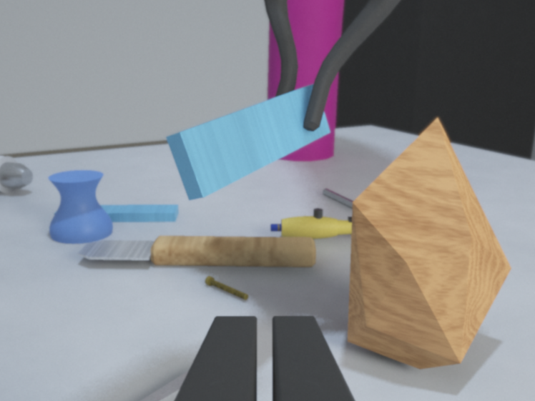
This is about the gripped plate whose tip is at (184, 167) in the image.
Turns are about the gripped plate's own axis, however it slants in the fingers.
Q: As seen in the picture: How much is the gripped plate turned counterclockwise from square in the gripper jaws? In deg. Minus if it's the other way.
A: 18
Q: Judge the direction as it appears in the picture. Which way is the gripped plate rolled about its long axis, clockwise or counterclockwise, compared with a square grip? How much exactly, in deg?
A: Counterclockwise, 18°
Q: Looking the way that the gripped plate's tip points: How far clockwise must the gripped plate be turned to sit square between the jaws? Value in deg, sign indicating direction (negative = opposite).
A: -18
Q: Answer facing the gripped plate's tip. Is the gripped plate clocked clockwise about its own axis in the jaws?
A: No
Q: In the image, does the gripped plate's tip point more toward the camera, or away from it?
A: Toward
